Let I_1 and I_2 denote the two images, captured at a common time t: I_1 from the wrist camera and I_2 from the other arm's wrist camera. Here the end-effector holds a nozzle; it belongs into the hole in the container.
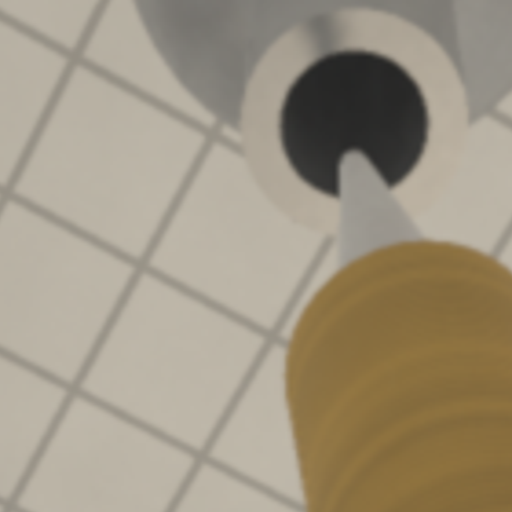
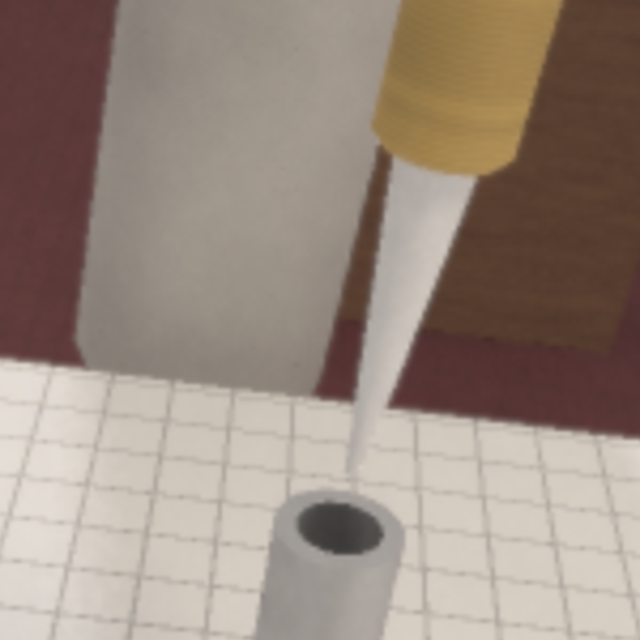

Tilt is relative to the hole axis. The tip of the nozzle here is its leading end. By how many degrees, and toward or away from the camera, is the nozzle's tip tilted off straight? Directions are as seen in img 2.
4 degrees, toward the camera.
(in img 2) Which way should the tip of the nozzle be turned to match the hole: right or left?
Right
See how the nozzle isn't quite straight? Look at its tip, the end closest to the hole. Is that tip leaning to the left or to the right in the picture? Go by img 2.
Left
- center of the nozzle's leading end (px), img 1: (354, 164)
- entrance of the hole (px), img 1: (353, 126)
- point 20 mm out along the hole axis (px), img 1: (355, 267)
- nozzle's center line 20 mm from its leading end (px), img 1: (398, 307)
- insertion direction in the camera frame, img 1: [0.04, -0.56, 0.83]
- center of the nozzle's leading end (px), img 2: (351, 472)
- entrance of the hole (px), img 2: (339, 528)
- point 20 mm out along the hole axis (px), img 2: (383, 314)
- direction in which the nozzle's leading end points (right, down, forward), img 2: [-0.16, 0.78, 0.61]
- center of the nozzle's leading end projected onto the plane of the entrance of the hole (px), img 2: (340, 528)
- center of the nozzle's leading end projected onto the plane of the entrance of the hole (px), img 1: (353, 128)
